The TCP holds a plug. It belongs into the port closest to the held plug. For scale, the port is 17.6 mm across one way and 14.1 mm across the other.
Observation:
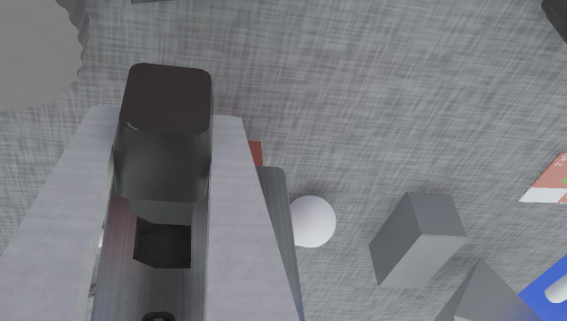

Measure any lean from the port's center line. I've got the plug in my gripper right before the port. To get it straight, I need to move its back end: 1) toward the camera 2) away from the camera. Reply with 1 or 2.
1
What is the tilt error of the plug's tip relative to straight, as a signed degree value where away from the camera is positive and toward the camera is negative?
-2°
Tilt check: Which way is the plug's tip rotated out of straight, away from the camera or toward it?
The tip is rotated 2° toward the camera.
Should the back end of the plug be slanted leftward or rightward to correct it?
It should be slanted leftward.
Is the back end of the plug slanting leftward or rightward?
It slants rightward.
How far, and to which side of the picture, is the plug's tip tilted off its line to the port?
2° to the left
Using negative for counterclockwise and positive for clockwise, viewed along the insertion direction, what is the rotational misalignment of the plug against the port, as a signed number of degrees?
+2°
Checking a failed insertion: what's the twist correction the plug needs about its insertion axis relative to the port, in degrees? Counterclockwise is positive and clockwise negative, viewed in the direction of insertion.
2°
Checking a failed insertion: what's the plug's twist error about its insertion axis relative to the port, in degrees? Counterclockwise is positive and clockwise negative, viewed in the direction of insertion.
-2°
